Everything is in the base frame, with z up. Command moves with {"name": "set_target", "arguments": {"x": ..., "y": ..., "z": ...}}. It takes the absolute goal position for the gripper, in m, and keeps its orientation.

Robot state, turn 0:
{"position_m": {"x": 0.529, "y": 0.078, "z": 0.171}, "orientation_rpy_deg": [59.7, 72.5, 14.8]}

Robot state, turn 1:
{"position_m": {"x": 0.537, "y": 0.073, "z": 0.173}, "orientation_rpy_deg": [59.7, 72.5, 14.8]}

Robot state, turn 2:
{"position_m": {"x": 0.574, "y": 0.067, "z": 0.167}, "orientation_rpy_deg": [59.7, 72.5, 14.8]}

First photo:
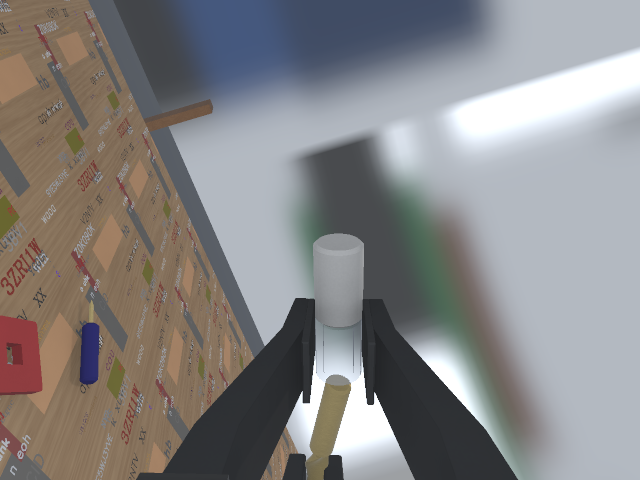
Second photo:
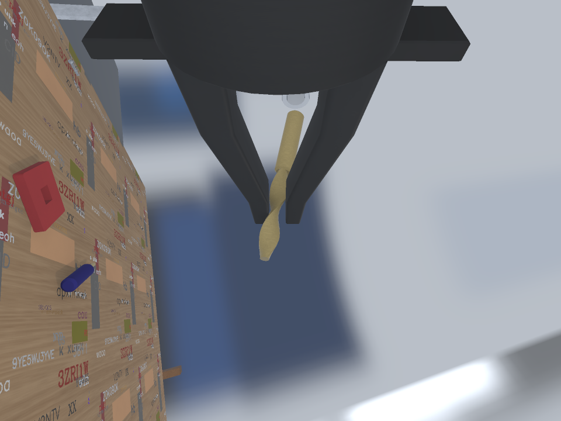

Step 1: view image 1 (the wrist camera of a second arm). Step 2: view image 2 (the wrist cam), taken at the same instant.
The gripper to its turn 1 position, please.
{"name": "set_target", "arguments": {"x": 0.537, "y": 0.073, "z": 0.173}}
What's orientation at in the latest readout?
[59.7, 72.5, 14.8]
